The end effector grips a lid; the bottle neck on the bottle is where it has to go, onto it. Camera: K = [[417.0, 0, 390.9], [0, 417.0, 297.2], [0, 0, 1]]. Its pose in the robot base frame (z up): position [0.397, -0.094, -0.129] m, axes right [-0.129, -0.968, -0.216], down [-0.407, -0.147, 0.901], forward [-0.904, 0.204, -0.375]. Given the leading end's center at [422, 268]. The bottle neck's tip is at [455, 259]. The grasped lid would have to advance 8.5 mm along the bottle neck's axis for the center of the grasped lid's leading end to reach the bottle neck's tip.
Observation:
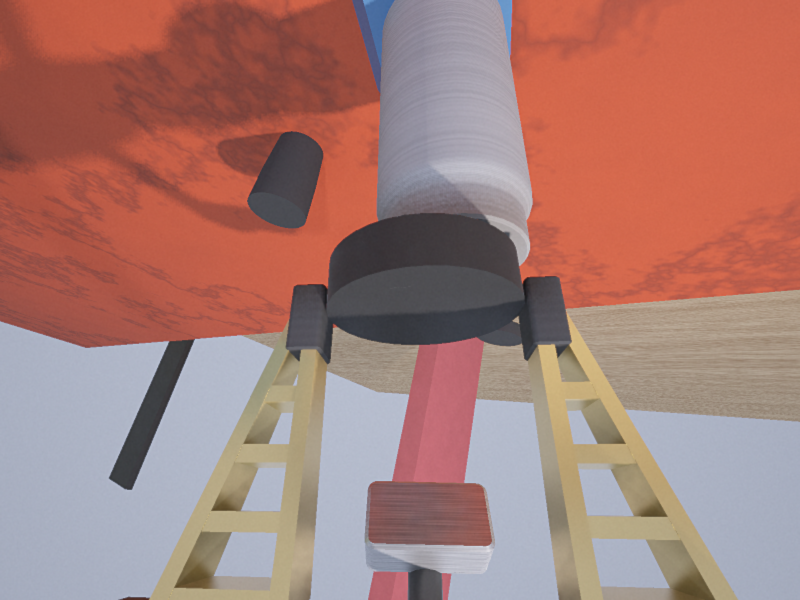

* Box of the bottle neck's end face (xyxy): [387, 218, 527, 289]
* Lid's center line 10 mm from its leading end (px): [423, 303]
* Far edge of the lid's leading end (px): [426, 305]
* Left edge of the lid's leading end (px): [332, 274]
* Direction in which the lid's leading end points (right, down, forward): [-0.01, -0.90, 0.43]
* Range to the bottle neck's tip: 12.2 cm
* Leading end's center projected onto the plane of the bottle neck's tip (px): [421, 240]
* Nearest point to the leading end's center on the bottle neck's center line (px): [457, 285]
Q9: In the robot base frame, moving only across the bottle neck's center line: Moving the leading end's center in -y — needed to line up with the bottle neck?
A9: Yes
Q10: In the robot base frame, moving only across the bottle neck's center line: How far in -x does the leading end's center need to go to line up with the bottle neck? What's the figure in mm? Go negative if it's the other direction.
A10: 10.8
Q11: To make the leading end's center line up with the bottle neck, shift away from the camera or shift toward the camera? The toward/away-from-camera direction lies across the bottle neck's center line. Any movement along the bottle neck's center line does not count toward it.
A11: Away
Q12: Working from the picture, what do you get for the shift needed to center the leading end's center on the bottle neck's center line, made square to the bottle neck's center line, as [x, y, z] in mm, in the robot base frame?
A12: [-10.8, -8.9, -1.7]
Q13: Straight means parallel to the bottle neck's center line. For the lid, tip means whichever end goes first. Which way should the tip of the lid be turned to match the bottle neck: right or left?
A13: Right
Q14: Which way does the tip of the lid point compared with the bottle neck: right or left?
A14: Left
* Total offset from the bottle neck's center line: 14.1 mm
